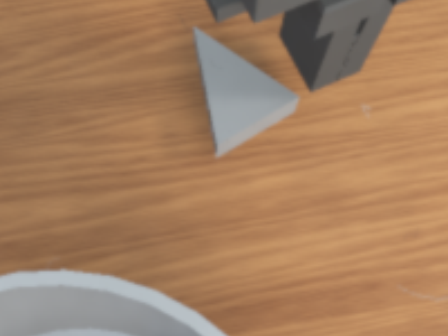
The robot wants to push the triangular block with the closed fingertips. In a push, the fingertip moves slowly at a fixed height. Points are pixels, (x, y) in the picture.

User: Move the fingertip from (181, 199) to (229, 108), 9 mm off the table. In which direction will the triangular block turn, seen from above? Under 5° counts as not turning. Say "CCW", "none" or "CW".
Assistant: CCW
